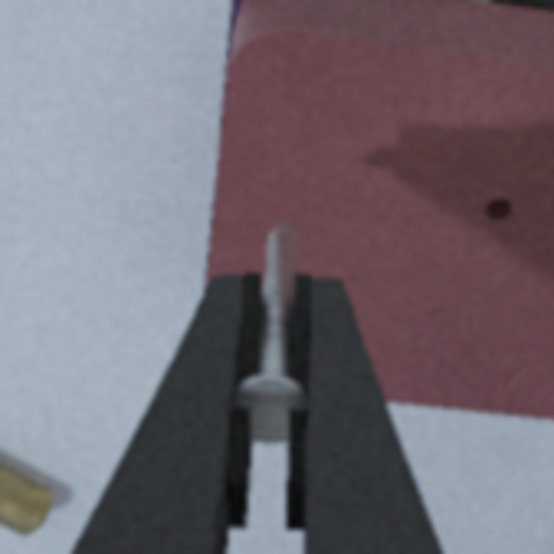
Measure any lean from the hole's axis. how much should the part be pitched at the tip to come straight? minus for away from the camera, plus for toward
+5°

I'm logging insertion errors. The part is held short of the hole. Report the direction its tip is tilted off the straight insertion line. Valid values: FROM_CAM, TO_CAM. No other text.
FROM_CAM

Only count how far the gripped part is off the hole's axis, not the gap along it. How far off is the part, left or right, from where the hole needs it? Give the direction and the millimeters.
40.2 mm left

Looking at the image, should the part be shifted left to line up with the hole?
No

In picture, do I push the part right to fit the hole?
Yes

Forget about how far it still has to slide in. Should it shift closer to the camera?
No
